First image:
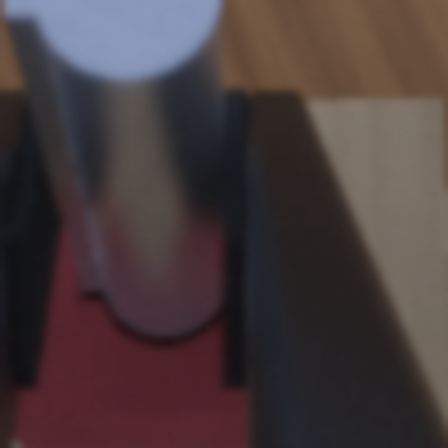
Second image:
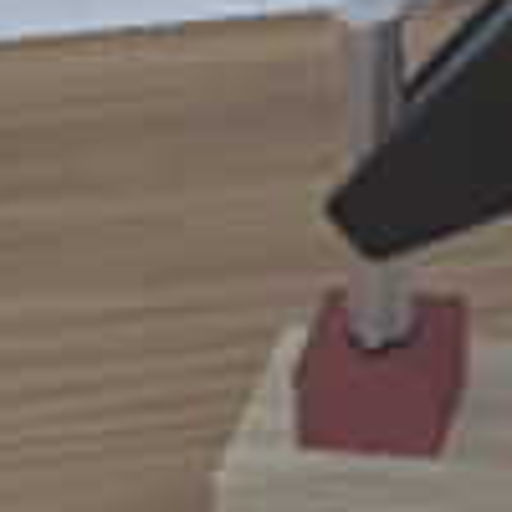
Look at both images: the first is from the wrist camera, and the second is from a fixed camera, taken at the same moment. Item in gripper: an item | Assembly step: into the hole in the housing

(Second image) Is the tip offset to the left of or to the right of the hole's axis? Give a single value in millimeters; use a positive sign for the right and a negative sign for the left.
-0.1

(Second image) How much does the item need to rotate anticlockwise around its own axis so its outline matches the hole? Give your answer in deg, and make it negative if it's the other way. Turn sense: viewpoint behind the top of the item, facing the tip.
0

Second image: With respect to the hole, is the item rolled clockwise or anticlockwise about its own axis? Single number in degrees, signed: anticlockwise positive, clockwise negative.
0

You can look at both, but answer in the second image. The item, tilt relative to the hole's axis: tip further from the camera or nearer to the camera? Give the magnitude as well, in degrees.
0 degrees

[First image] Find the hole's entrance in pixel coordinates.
(166, 279)

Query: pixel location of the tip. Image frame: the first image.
(165, 275)

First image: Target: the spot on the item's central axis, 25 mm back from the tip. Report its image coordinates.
(152, 182)

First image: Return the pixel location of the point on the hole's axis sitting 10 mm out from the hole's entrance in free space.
(162, 246)

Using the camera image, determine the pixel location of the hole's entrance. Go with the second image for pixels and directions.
(381, 331)

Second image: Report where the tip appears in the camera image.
(380, 325)

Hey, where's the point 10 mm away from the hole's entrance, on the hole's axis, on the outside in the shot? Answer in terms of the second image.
(379, 280)

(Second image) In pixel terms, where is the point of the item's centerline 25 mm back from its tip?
(375, 196)

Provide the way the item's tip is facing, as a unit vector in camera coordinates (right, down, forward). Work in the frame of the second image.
[0.02, 0.89, 0.45]

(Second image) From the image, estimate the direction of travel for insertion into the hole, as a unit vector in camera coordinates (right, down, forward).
[0.02, 0.89, 0.45]

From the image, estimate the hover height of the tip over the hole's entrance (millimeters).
1.2

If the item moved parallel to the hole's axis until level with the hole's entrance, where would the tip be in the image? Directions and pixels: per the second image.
(380, 331)

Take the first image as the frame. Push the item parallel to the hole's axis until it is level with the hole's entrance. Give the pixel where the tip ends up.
(165, 279)

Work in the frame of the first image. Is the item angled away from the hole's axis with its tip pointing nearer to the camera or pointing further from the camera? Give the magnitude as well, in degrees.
0 degrees
